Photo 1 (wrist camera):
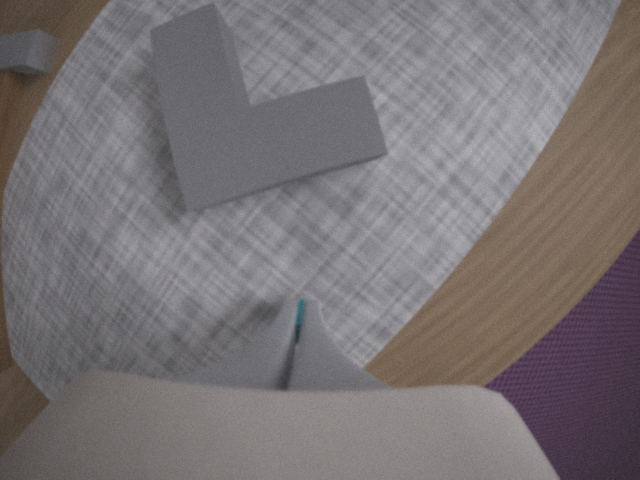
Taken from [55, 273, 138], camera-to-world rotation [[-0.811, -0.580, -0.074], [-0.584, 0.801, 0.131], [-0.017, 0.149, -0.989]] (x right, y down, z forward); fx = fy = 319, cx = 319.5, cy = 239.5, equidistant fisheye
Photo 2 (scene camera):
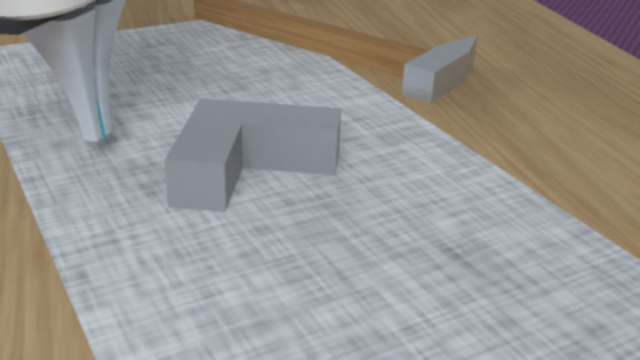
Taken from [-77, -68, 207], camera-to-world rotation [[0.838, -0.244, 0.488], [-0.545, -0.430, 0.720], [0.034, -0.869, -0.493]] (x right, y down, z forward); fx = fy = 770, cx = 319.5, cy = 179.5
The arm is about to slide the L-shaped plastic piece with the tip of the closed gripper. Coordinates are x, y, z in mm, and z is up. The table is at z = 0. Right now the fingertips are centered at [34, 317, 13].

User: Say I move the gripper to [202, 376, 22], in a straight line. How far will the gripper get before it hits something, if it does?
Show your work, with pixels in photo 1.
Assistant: Path of the gripper's tip: [302, 309] to [6, 203]
Height above the table: 13 mm to 22 mm
Nothing is in the way.
Answer: All the way

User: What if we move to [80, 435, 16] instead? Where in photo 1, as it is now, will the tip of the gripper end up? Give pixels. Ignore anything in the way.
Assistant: [122, 409]

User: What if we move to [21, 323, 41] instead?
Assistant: [318, 368]
